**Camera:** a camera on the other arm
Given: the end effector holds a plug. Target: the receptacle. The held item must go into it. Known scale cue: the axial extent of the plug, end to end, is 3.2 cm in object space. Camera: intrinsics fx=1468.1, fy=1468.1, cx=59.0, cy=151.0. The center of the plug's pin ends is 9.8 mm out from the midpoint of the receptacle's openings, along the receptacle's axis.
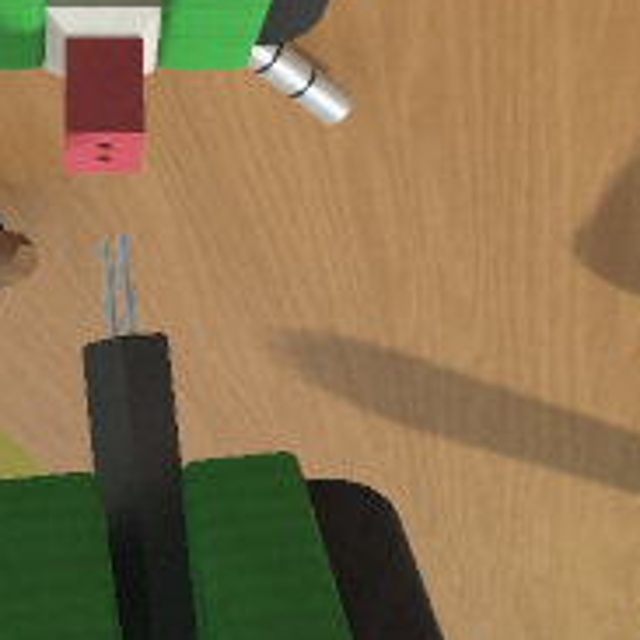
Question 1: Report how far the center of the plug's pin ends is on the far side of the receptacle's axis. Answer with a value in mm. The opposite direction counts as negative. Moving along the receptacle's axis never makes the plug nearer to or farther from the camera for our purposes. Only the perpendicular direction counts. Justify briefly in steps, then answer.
Tip at [113, 238], receptacle at [103, 153]
Gap along the axis ≈ 9.8 mm
Pushed straight in, it lands at [111, 110]
Its miss has a component of 43.3 px closer to the camera
Scale that way ≈ 5.01 px/mm
Offset = 43.3 / 5.01 = 8.6 mm
Final answer: -8.6
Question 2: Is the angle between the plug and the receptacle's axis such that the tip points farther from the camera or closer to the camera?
Closer
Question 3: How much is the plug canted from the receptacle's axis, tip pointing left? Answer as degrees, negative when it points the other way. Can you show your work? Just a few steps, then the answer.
Tip at [113, 238]
20 mm back along its center line: [143, 530]
If it were straight, that would be at [117, 530]
The difference has a component of 27.1 px right
At about 15.05 px/mm, that's 27.1 / 15.05 = 1.8 mm
Its tail end leans asin(1.8 / 20) = 5° that way, so its tip points left
Final answer: 5
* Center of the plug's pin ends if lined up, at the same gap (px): [104, 274]
